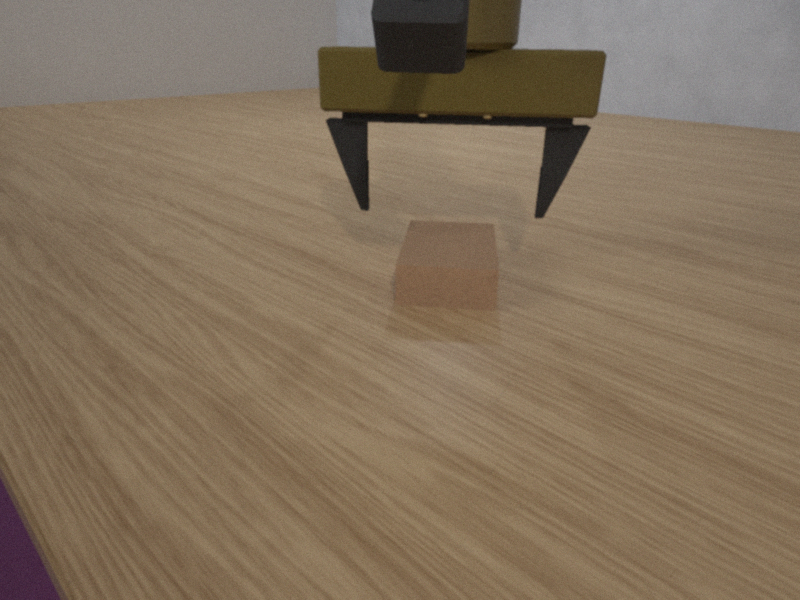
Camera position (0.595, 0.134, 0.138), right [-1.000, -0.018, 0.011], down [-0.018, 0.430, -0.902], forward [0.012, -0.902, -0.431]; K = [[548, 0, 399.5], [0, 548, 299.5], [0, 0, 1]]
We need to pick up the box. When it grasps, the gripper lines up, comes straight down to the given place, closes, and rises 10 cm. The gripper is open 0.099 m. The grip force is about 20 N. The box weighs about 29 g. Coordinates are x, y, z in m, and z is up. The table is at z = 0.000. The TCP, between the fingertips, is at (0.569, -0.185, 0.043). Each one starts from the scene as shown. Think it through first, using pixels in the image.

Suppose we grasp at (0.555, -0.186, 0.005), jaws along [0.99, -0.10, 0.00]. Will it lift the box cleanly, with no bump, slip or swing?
Open fingertips: (392, 268) and (550, 277)
Their height above the table: 0.005 m
Way in: clear.
The fingers overlap it by 0.020 m from their tips.
Width at the pads: 0.056 m
Once gripped, the pads press on it head-on.
Weight: about 29 g
Center of mass: (448, 260), 0.001 m horizontally from the middle of where it's gripped
The pads can hold that.
Answer: Yes

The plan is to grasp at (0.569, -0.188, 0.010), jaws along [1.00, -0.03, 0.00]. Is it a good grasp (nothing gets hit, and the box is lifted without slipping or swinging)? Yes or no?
Open fingertips: (369, 261) and (527, 265)
Their height above the table: 0.010 m
Way in: clear.
The fingers overlap it by 0.014 m from their tips.
Width at the pads: 0.056 m
Once gripped, the pads press on it head-on.
Weight: about 29 g
Center of mass: (448, 260), 0.001 m horizontally from the middle of where it's gripped
The pads can hold that.
Answer: Yes

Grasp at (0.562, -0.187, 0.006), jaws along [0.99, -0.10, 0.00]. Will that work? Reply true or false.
Open fingertips: (380, 266) and (538, 274)
Their height above the table: 0.006 m
Way in: clear.
The fingers overlap it by 0.019 m from their tips.
Width at the pads: 0.056 m
Once gripped, the pads press on it head-on.
Weight: about 29 g
Center of mass: (448, 260), 0.001 m horizontally from the middle of where it's gripped
The pads can hold that.
Answer: true

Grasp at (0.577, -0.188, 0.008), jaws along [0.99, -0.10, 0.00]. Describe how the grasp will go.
Open fingertips: (357, 262) and (514, 270)
Their height above the table: 0.008 m
Way in: clear.
The fingers overlap it by 0.017 m from their tips.
Width at the pads: 0.056 m
Once gripped, the pads press on it head-on.
Weight: about 29 g
Center of mass: (448, 260), 0.000 m horizontally from the middle of where it's gripped
The pads can hold that.
Answer: It's held firmly, and lifts cleanly.
